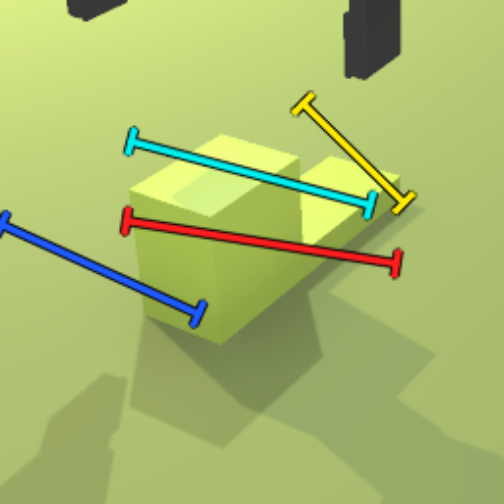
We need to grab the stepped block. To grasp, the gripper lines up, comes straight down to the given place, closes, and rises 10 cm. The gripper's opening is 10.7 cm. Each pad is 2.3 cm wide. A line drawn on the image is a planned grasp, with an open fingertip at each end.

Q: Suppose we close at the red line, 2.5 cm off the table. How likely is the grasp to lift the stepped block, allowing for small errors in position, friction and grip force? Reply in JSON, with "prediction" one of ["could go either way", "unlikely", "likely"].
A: {"prediction": "likely"}
